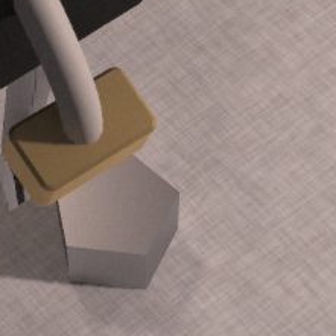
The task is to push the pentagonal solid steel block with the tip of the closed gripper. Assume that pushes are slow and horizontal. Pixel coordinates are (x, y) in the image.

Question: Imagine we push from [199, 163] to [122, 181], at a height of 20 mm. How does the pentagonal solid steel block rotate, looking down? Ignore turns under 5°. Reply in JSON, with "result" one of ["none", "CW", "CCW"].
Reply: {"result": "CCW"}
